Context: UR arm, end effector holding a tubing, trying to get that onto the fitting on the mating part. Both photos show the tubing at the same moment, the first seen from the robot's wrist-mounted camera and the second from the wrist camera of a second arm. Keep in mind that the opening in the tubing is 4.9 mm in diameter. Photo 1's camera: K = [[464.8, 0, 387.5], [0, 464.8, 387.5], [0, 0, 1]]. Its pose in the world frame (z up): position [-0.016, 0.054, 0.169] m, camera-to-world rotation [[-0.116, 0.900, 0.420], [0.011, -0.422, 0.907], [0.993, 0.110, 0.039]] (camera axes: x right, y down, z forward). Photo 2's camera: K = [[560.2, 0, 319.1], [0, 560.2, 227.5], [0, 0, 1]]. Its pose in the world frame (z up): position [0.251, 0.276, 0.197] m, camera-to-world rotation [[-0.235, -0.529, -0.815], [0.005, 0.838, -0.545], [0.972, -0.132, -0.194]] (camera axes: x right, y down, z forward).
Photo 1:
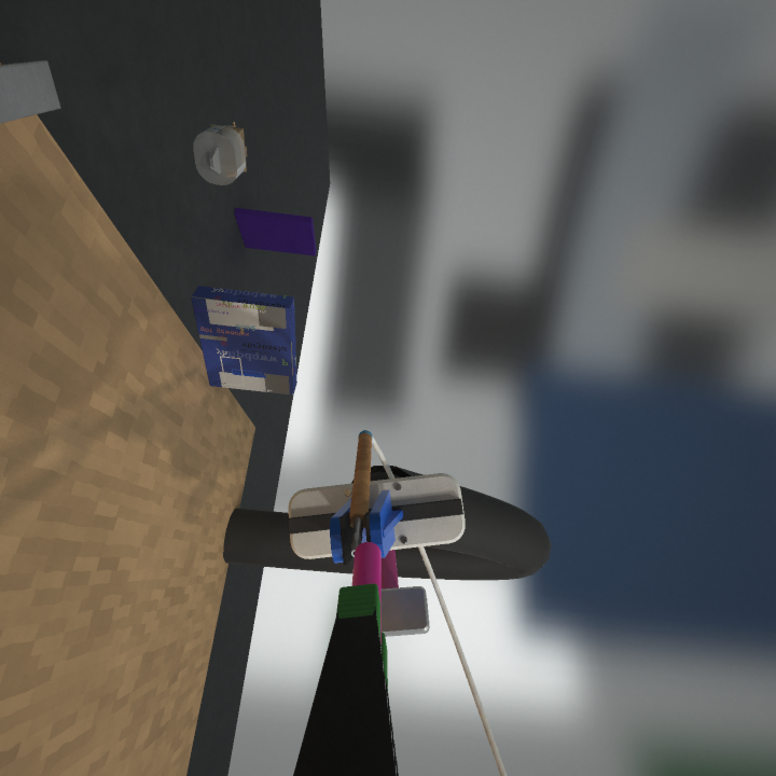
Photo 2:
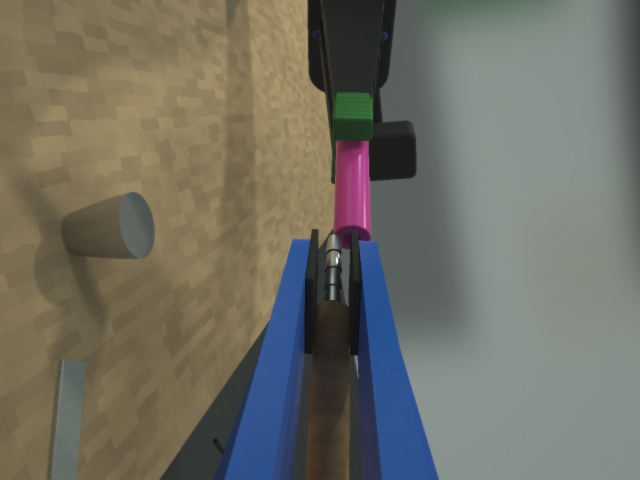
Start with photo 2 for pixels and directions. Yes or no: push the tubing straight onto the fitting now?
No. Shift the tubing 5 mm to the left. Then slide it straight on.
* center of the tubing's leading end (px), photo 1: [367, 552]
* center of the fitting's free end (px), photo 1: [355, 553]
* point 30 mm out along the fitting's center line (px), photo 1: [351, 608]
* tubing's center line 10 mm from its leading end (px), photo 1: [367, 569]
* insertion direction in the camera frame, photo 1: [-0.02, -0.27, 0.96]
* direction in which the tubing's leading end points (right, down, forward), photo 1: [-0.02, -0.27, 0.96]
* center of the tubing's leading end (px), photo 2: [352, 238]
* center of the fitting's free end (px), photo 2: [334, 238]
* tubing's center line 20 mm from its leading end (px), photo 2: [352, 188]
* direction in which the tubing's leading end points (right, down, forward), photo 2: [-0.04, 0.74, -0.67]
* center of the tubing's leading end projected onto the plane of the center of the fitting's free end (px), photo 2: [352, 238]
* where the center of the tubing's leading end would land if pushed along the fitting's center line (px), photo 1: [367, 552]
